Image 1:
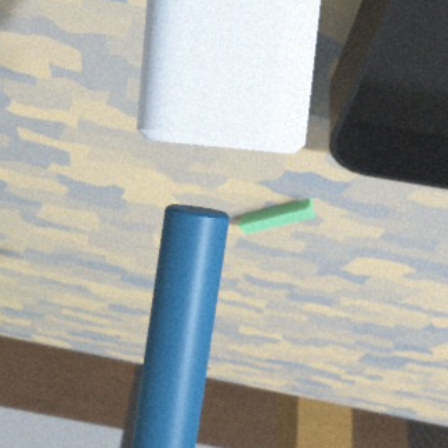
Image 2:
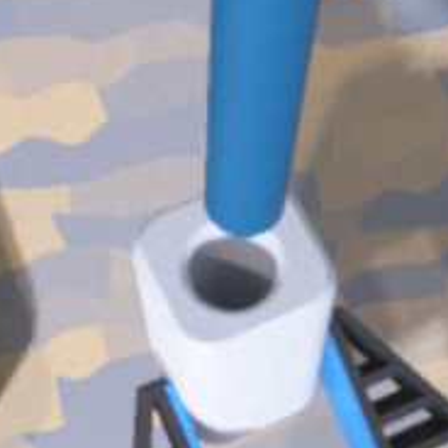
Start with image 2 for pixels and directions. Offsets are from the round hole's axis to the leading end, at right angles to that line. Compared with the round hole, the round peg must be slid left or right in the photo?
Left

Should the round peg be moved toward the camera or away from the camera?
toward the camera

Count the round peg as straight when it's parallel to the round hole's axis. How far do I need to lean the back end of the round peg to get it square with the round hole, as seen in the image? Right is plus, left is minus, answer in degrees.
-3°

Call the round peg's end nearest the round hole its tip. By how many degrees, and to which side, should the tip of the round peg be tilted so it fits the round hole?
3° to the right
